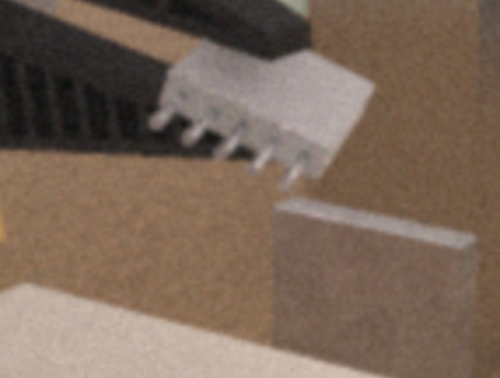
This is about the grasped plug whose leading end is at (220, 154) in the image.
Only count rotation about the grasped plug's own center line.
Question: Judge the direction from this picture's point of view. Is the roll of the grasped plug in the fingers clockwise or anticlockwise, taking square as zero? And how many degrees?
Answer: Clockwise, 24°
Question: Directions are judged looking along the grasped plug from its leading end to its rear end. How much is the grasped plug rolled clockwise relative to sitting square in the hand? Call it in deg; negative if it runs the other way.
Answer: 24
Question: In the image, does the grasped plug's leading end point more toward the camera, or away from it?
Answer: Toward
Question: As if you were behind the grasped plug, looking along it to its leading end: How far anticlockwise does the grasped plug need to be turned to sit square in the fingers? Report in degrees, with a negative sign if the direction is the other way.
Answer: -24
